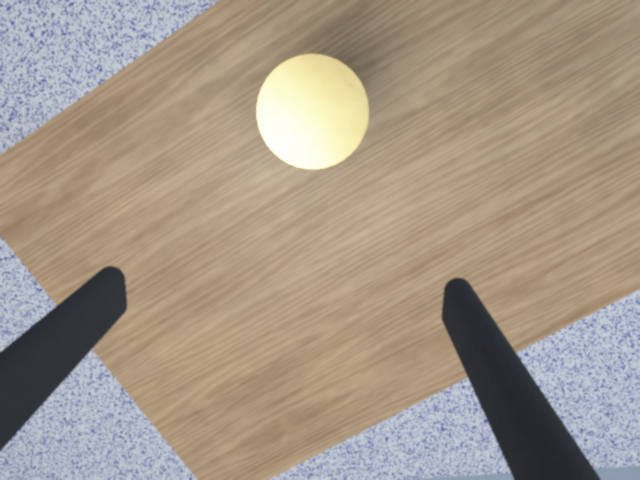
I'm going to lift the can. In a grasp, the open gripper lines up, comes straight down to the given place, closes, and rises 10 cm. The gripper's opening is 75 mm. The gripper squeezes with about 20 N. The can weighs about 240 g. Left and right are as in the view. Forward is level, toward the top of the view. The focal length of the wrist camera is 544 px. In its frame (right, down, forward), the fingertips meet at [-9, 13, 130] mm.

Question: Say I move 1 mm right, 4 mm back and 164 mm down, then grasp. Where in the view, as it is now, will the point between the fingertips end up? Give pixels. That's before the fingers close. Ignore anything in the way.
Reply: [312, 184]

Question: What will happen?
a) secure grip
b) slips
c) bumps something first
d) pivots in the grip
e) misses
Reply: e

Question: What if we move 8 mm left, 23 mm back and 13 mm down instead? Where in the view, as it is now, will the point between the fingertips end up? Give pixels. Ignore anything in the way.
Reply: [260, 354]
